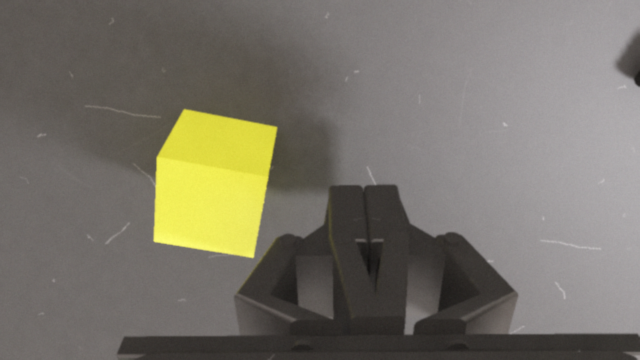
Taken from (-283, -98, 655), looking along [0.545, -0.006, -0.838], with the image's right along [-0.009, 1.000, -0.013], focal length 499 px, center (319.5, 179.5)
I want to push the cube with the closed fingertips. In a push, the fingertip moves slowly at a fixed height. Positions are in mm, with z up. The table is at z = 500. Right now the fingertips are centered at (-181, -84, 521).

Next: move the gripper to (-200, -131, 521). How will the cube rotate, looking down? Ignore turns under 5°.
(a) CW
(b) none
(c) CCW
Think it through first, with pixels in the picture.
The push goes from (362, 217) to (218, 168).
In the picture, it goes mostly left.
The center of mass is at (217, 181). Projected to the push's height, it's at (215, 190).
The push's line passes above the center of mass.
Pushing left, above the center of mass, turns it counterclockwise.
Answer: c

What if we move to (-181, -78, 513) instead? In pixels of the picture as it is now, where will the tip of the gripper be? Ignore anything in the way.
(379, 203)
